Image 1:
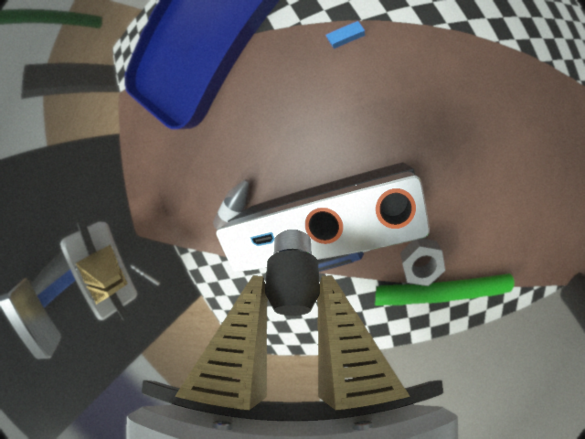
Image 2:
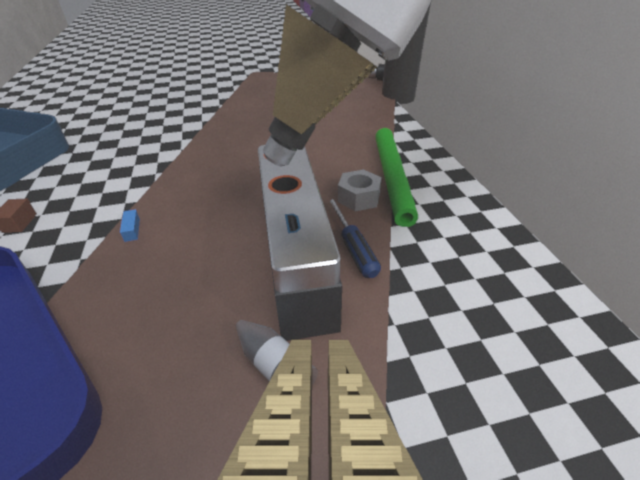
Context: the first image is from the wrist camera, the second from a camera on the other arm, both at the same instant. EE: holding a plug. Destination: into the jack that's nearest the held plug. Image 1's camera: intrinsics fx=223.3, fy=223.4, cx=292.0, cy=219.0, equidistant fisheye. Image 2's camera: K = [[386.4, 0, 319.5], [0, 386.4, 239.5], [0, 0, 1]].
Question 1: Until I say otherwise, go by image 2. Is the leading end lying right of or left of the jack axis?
Left
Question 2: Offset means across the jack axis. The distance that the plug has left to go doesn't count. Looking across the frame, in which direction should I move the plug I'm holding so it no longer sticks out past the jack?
To the right.
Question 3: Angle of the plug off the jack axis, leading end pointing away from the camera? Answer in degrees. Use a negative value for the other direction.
-8
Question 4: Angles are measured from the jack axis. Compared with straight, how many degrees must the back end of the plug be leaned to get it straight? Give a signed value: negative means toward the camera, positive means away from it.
-8°
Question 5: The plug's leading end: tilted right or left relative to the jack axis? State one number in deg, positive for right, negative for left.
-33
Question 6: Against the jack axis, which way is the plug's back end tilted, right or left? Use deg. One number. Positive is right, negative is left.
33
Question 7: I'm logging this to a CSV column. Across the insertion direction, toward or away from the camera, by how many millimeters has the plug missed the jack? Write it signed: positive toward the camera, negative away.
9.1
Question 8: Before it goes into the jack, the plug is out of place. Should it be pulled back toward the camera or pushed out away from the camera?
Pushed out
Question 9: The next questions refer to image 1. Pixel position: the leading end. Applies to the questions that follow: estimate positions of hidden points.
(292, 236)
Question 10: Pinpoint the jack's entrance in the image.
(323, 226)
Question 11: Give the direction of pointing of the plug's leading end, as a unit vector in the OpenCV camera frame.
[0.00, -0.76, 0.65]
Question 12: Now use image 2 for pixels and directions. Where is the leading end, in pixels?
(274, 160)
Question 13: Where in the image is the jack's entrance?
(285, 184)
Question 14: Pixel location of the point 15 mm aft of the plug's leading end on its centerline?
(286, 137)
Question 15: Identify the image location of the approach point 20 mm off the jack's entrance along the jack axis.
(282, 154)
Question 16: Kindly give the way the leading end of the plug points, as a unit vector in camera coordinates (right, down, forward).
[-0.51, 0.75, 0.41]
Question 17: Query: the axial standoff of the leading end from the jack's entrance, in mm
21.8
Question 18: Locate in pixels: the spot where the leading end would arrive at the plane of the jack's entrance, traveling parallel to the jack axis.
(277, 193)
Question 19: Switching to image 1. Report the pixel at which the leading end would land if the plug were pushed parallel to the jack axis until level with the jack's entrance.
(305, 220)
